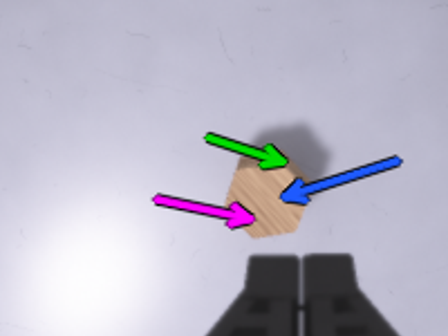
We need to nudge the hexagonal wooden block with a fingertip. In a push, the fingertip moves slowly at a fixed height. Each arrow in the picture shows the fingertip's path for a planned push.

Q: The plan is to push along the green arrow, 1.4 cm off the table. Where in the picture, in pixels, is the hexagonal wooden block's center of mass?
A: [267, 194]

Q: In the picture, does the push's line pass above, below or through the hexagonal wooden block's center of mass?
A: Above it

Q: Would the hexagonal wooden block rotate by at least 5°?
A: Yes
